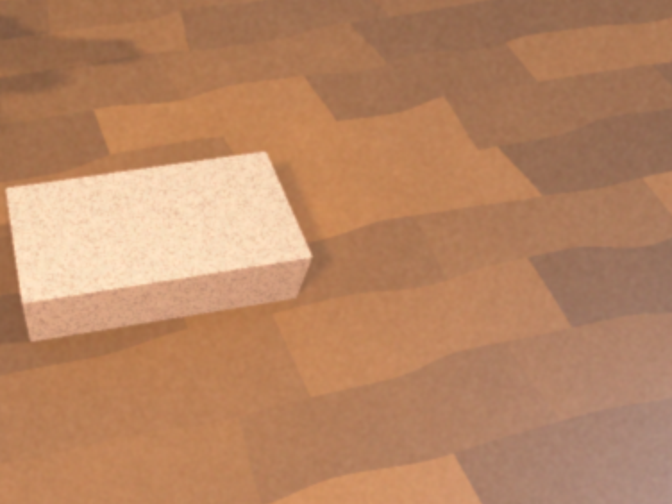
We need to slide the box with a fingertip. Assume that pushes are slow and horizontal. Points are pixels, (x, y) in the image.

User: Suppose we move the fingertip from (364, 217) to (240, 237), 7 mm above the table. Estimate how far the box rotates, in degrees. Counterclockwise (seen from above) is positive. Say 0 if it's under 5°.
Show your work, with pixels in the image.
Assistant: In the image, it goes mostly left.
The center of mass is at (151, 243). Projected to the push's height, it's at (151, 251).
The push's line passes through the center of mass.
Pushing left, through the center of mass, slides it with almost no turn.
Answer: 0
